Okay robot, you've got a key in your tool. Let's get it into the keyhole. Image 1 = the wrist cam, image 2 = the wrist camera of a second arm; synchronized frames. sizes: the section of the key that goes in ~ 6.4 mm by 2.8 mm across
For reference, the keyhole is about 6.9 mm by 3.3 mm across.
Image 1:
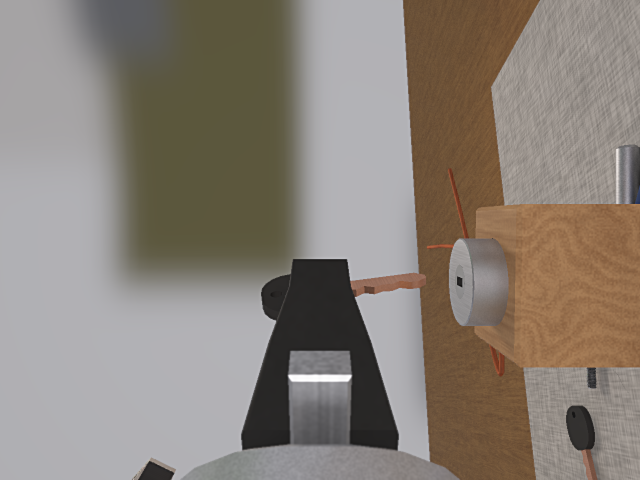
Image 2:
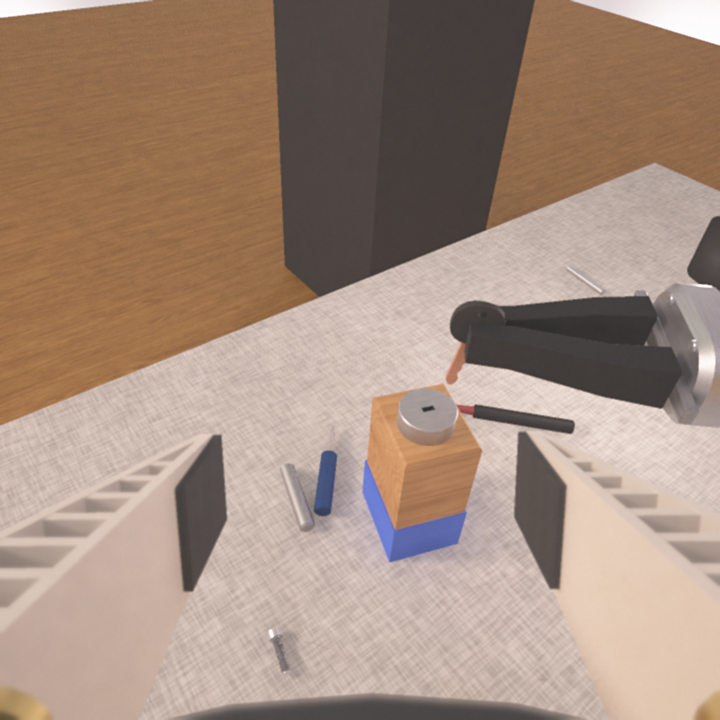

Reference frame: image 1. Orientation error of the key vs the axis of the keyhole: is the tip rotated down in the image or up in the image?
up
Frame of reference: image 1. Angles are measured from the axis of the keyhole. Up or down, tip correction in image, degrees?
Down 7°
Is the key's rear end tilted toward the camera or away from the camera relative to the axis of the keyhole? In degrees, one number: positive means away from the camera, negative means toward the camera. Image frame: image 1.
-6
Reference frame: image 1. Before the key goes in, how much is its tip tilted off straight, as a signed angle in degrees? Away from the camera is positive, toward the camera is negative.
+6°
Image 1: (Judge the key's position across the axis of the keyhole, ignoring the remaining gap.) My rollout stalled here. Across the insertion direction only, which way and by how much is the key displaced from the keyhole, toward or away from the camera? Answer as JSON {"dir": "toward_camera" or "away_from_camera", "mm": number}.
{"dir": "toward_camera", "mm": 11.1}
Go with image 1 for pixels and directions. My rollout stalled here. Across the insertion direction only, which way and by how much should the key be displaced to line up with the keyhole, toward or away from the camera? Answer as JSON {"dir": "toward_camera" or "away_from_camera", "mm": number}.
{"dir": "away_from_camera", "mm": 11.1}
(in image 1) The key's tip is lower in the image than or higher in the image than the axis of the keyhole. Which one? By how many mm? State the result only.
higher, 0.8 mm
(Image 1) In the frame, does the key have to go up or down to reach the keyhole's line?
It has to go down in the frame.
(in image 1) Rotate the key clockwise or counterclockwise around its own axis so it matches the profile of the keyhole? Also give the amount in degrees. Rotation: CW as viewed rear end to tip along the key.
counterclockwise, 22°
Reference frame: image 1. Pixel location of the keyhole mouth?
(459, 281)
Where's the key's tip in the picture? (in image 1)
(425, 279)
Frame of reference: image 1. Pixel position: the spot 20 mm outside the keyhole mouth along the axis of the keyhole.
(404, 281)
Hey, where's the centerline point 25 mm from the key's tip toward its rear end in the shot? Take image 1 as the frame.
(353, 289)
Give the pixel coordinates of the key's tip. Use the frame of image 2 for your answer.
(449, 382)
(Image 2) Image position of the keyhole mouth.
(428, 408)
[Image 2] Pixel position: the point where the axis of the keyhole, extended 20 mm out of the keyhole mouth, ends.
(433, 382)
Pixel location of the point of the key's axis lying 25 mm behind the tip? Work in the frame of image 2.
(464, 349)
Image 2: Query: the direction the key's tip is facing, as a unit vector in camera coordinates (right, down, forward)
[-0.20, 0.66, 0.72]
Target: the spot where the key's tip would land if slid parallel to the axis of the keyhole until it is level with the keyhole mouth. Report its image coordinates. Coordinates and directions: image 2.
(445, 402)
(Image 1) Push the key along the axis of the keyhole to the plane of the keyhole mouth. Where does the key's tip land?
(468, 279)
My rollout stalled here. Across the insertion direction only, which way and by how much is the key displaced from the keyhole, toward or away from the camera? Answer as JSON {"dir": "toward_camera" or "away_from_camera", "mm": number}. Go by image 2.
{"dir": "away_from_camera", "mm": 7.4}
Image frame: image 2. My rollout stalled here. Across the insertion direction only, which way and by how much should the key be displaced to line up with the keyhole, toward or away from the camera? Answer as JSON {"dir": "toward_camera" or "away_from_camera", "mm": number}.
{"dir": "toward_camera", "mm": 7.4}
